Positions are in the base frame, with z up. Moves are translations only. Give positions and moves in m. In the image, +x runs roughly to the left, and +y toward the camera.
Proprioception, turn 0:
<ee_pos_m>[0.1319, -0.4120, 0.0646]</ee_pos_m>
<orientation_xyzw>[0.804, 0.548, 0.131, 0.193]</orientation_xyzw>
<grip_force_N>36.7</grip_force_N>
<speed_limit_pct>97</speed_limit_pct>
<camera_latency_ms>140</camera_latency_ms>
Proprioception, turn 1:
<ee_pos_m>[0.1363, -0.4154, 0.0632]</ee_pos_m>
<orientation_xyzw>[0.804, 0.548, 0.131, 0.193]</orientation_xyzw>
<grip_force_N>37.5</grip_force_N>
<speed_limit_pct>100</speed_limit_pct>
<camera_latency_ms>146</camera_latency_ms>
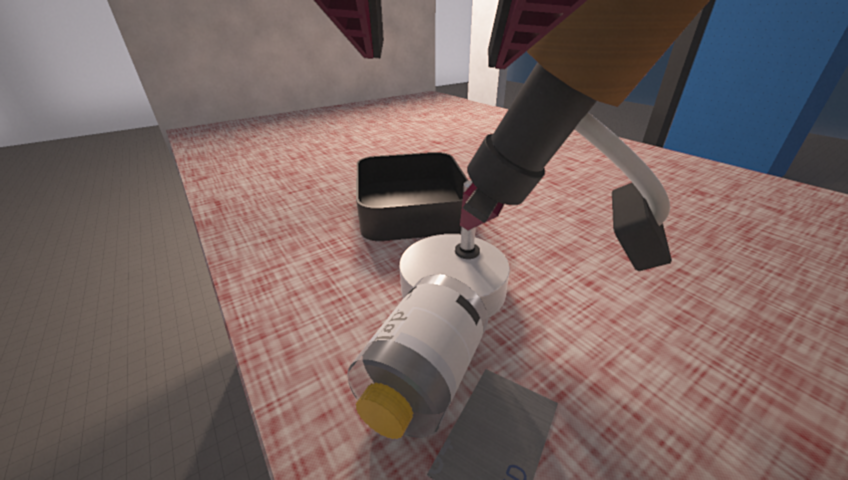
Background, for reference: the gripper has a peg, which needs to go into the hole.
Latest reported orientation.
[0.804, 0.548, 0.131, 0.193]

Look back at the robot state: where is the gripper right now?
[0.1363, -0.4154, 0.0632]

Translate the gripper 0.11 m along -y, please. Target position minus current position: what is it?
[0.0000, -0.1100, 0.0000]

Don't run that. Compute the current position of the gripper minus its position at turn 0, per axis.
[0.0044, -0.0034, -0.0014]
